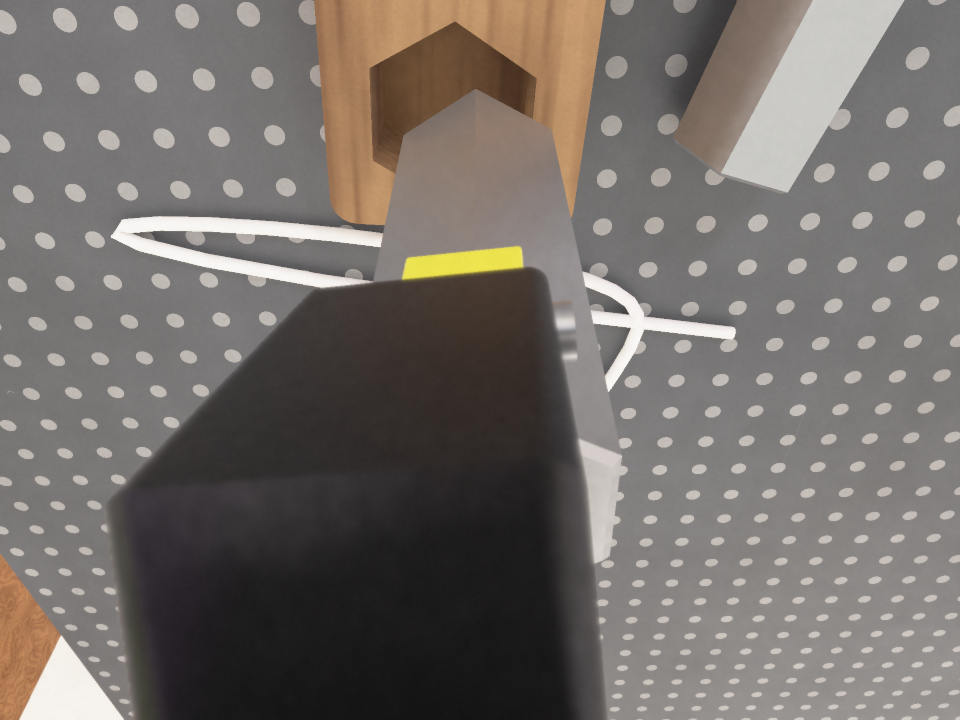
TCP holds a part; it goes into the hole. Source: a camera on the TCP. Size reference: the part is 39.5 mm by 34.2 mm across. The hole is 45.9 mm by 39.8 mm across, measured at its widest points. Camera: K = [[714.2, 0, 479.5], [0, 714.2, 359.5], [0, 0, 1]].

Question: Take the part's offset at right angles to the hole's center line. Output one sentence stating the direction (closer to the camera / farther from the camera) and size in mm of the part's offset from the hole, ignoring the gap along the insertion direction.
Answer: The part is 7.1 mm farther from the camera.
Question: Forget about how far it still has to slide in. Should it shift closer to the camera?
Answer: Yes
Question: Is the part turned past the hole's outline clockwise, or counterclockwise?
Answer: counterclockwise
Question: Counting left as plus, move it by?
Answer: 7.3 mm
